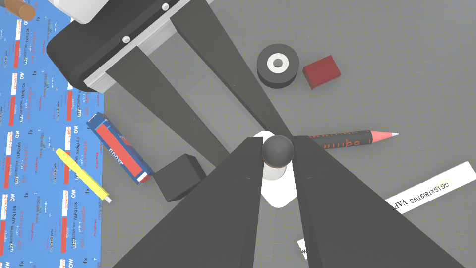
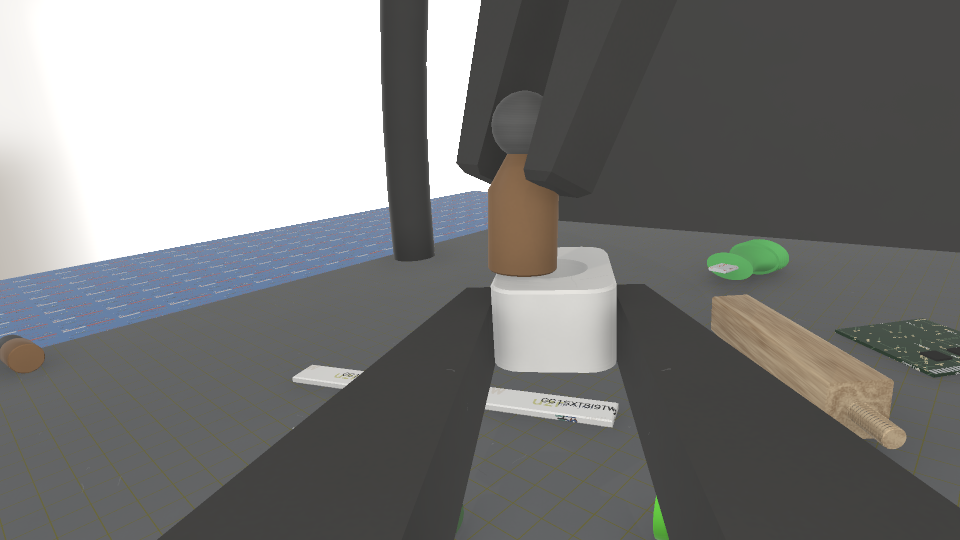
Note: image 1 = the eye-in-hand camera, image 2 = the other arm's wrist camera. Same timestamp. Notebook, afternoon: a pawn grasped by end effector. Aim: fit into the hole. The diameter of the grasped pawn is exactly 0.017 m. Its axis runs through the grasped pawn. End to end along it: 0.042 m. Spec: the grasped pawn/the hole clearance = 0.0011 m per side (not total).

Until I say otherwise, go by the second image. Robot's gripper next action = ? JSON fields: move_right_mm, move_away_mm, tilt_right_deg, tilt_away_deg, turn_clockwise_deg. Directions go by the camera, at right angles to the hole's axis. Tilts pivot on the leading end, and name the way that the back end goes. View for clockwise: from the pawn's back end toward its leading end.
{"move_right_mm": 6.7, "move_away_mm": 2.7, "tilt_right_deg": -3, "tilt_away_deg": -2, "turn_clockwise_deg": 0}
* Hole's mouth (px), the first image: (270, 164)
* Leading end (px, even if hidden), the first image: (275, 153)
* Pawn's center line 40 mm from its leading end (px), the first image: (278, 150)
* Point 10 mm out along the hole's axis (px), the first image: (271, 163)
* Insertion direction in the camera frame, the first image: [0.10, 0.16, 0.98]
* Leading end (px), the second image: (522, 269)
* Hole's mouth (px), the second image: (549, 267)
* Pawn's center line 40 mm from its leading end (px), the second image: (524, 100)
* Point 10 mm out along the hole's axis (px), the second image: (548, 228)
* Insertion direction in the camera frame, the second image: [0.06, 0.96, 0.26]
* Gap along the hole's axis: 0.6 mm
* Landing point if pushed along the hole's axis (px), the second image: (522, 271)
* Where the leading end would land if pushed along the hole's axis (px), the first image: (275, 153)
